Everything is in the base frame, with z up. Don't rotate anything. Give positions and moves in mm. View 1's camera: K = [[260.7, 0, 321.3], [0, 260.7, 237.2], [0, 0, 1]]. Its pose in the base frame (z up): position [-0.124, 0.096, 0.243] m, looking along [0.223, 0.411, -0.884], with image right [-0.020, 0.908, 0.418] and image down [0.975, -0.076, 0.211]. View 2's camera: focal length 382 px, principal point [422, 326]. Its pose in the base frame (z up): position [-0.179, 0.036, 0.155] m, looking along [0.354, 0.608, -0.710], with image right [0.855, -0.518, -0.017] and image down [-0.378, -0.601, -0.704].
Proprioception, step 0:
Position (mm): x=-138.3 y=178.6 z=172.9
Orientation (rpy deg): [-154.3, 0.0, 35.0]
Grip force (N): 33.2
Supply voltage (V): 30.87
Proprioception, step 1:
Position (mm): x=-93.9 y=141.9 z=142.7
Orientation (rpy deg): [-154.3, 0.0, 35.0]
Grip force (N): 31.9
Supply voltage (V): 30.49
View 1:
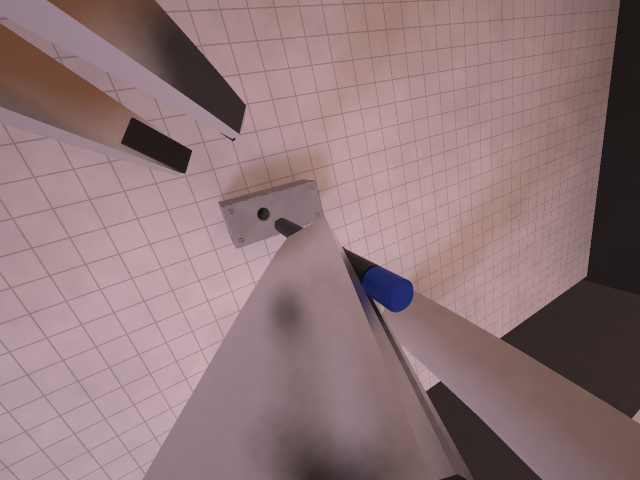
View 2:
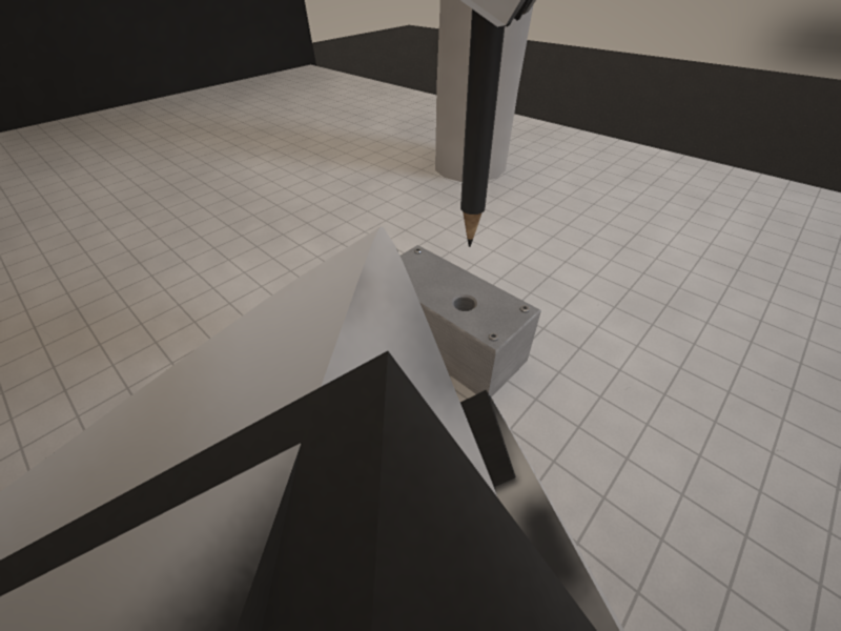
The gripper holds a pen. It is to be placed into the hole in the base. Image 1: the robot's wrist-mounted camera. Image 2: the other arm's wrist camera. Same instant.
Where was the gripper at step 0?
x=-138.3 y=178.6 z=172.9

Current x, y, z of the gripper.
x=-93.9 y=141.9 z=142.7

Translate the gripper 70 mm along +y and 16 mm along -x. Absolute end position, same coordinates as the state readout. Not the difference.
x=-109.9 y=211.9 z=142.7

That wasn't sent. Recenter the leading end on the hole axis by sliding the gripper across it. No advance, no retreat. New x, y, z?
x=-95.0 y=140.8 z=142.7
